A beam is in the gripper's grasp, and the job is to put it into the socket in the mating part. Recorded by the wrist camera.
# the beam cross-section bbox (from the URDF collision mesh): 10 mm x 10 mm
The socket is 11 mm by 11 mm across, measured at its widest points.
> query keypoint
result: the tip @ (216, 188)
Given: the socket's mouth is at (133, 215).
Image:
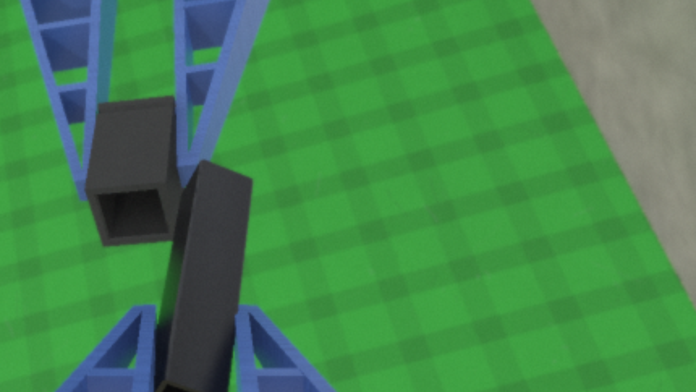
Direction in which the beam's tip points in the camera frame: [0.13, -0.71, 0.69]
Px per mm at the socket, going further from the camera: 4.0
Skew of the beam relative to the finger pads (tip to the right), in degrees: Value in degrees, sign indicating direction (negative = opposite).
6.5
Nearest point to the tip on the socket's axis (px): (132, 220)
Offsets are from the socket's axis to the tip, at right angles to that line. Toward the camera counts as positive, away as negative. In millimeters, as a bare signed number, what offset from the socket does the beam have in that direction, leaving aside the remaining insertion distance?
9.6
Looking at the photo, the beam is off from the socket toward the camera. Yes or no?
Yes
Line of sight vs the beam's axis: 41.1°
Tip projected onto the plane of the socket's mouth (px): (217, 183)
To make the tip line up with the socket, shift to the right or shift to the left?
Left
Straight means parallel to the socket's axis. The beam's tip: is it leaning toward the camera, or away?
away
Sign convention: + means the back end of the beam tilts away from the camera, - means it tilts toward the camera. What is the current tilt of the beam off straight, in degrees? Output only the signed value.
-1.6
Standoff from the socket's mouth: 1.4 mm
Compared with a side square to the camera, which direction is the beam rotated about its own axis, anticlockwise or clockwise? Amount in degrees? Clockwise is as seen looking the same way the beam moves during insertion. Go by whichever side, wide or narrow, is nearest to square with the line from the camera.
16.8° clockwise
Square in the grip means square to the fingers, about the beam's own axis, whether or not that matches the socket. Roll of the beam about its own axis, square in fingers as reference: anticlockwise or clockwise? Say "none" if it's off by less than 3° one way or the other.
Clockwise
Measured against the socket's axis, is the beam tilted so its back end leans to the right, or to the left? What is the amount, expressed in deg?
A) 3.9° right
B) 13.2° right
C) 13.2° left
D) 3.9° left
D
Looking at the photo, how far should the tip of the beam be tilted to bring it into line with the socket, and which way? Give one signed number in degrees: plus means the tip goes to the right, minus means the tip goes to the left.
-3.9°
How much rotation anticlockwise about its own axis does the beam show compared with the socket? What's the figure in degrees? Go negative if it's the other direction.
-31.9
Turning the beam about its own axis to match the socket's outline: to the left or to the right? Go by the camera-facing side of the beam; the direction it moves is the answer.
Left
